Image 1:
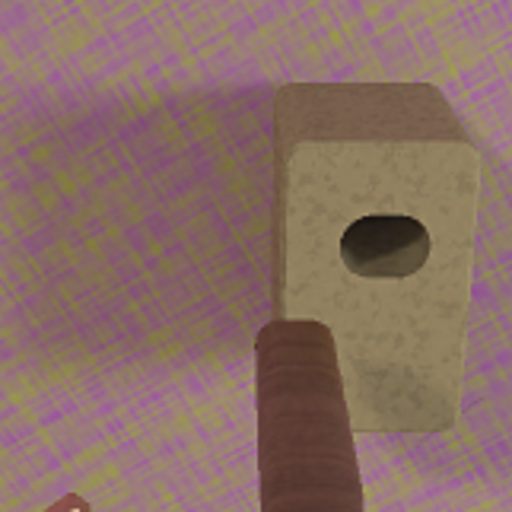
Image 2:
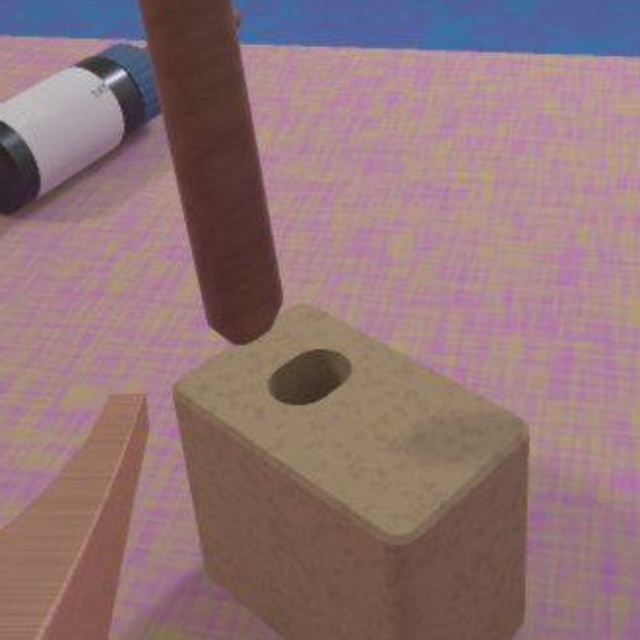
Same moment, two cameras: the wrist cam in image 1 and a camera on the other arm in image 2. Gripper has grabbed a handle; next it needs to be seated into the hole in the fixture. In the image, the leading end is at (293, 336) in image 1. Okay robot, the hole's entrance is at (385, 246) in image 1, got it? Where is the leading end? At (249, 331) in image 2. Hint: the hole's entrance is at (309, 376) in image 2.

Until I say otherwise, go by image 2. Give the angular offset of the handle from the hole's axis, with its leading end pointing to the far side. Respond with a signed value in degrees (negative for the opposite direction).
-3
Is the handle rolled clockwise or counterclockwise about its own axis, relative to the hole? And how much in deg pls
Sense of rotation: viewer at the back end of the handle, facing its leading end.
0°
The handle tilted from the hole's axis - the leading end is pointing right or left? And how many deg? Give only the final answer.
3° right
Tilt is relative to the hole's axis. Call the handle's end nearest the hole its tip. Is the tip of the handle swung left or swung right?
It's swung right.
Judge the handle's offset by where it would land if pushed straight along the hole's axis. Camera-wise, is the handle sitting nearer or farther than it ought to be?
nearer
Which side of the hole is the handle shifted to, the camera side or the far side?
The camera side, 16 mm.
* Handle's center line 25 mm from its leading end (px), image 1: (300, 394)
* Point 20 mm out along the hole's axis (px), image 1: (398, 289)
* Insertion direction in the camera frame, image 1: [0.00, -0.43, 0.90]
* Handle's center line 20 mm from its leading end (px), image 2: (227, 215)
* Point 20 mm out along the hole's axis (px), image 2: (300, 281)
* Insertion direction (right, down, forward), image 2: [0.06, 0.87, 0.50]
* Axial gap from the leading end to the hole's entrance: 23 mm
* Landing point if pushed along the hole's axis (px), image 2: (265, 447)
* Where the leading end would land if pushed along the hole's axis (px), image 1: (288, 283)
